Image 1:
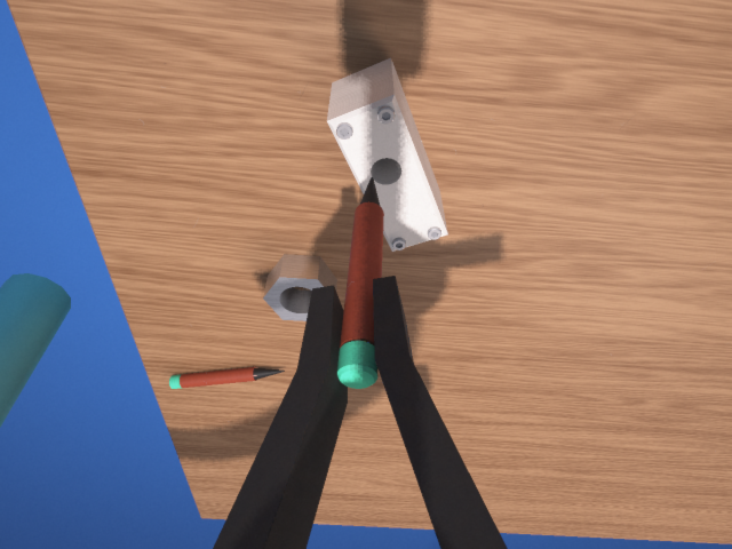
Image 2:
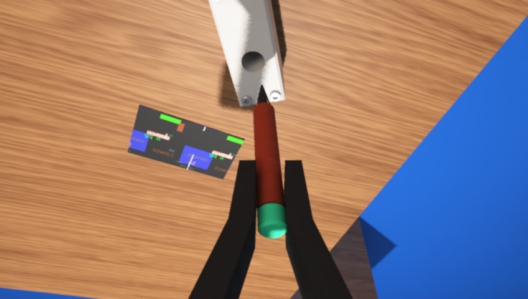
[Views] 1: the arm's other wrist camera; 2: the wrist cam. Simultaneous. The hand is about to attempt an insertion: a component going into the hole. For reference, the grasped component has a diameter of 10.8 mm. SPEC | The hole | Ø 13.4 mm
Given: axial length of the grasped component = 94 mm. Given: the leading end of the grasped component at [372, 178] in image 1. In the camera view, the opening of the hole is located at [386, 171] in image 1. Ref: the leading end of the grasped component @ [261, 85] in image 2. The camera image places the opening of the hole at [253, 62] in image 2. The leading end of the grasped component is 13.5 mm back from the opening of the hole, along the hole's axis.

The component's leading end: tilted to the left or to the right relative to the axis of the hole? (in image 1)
right

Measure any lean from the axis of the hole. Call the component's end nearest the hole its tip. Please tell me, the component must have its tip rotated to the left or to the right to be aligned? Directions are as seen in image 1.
To the left.

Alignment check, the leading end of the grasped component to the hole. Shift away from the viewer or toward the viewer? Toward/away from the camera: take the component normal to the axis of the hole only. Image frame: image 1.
away

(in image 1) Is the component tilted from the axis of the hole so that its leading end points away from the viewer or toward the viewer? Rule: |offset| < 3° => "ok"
ok

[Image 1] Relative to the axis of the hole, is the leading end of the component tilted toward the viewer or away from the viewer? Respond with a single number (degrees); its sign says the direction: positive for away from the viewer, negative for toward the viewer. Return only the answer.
-0.3

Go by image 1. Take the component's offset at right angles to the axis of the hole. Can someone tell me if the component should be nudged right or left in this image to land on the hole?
It should be nudged right.

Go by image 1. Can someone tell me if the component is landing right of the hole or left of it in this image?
It's landing left of it.

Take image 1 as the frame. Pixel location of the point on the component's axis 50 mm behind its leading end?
[365, 263]

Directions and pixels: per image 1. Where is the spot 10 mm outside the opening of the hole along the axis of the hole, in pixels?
[386, 184]

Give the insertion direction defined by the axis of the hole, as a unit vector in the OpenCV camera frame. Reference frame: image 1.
[0.01, -0.69, 0.72]

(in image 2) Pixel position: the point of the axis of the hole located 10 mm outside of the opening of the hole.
[252, 71]

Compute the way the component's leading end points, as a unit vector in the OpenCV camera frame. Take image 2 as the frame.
[-0.06, -0.69, 0.72]

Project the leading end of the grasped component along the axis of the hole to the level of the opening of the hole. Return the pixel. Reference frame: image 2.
[261, 72]

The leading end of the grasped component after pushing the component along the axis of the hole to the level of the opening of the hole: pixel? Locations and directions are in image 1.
[371, 160]

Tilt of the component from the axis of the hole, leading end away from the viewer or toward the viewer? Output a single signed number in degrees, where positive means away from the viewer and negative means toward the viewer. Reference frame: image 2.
0.0
